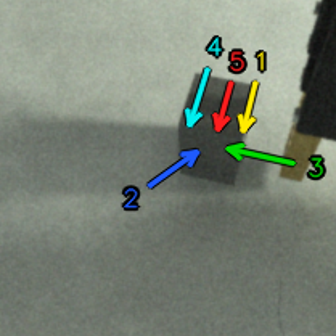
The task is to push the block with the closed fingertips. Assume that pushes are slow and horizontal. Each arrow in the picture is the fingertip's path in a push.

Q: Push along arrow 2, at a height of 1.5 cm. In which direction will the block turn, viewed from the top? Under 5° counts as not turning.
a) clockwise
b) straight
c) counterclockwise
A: a
